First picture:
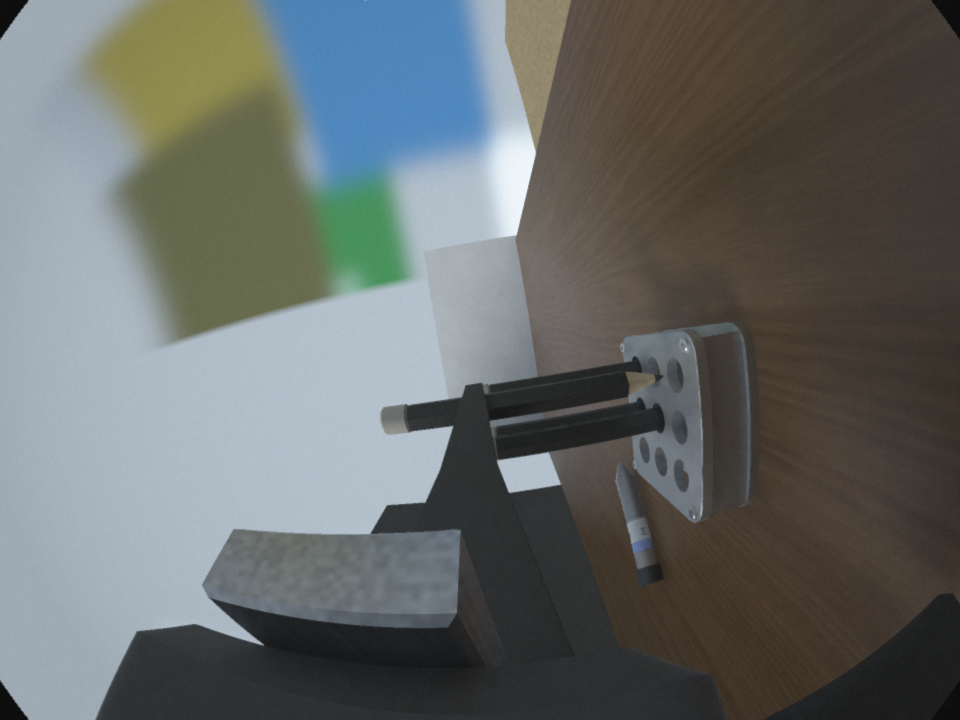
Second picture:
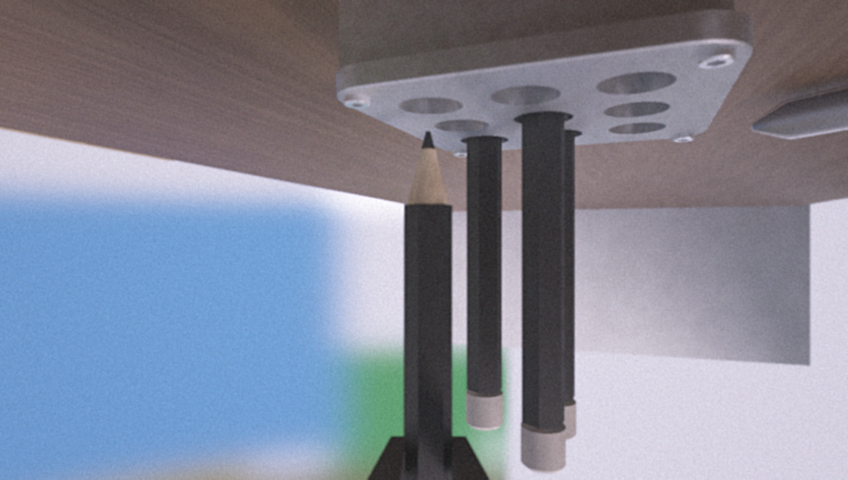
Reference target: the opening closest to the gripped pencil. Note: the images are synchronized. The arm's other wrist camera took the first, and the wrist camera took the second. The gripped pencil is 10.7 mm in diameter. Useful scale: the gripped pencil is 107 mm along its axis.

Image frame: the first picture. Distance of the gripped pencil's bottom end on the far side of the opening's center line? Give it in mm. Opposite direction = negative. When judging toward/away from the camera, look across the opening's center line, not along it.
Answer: 0

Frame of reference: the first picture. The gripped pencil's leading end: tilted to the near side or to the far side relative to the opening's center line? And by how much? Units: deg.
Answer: 0°
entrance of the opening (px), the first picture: (674, 375)
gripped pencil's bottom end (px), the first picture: (662, 376)
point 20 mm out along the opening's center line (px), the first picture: (628, 384)
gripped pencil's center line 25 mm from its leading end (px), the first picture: (602, 387)
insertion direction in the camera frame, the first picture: [0.99, -0.16, -0.06]
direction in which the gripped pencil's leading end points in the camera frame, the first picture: [0.99, -0.16, -0.06]
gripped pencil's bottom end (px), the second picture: (428, 131)
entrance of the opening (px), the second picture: (430, 106)
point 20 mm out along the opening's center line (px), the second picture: (430, 197)
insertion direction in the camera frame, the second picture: [0.00, -1.00, 0.00]
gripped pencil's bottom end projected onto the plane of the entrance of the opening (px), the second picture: (428, 106)
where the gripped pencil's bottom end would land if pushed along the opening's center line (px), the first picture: (674, 374)
